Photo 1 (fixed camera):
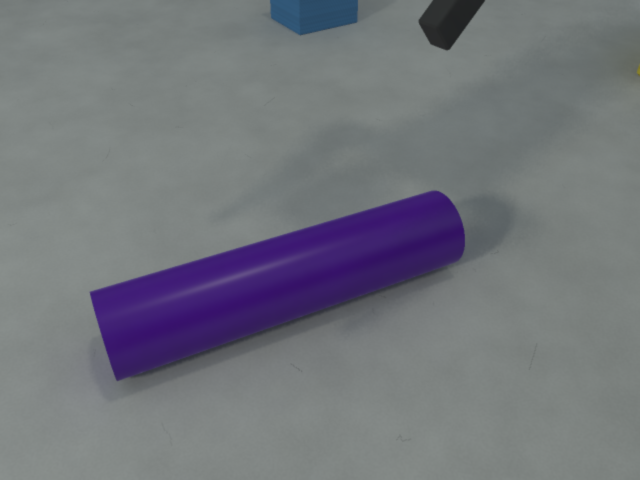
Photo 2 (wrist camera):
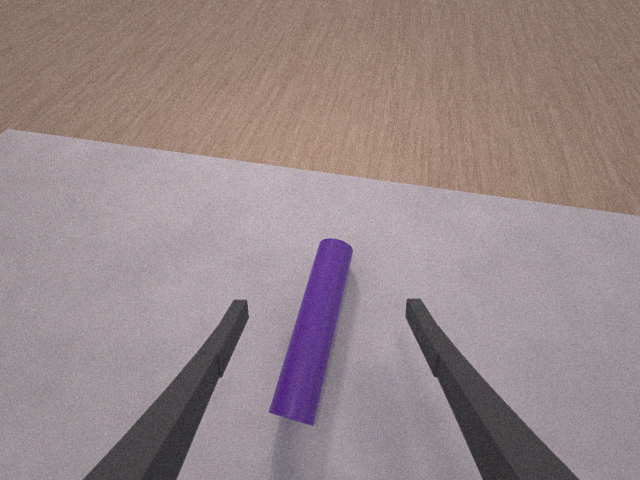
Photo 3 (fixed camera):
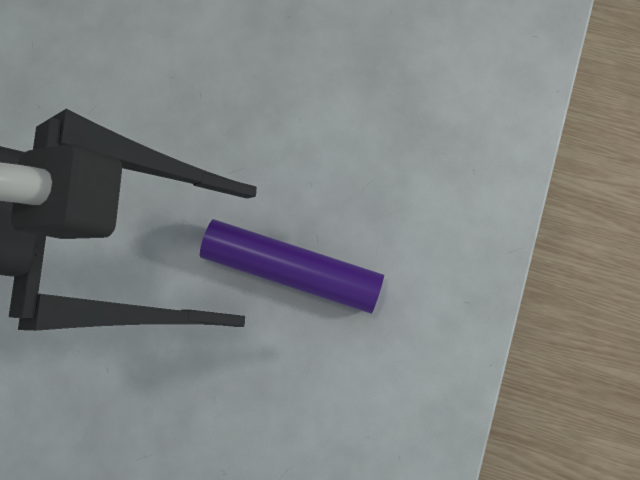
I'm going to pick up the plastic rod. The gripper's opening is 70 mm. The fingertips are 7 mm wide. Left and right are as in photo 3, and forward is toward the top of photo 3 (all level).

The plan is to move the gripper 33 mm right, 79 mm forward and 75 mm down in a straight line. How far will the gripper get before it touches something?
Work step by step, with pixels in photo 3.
Path of the gripper's tip: (246, 256) to (305, 161)
Height above the table: 102 mm to 27 mm
Nothing is in the way.
Answer: All the way
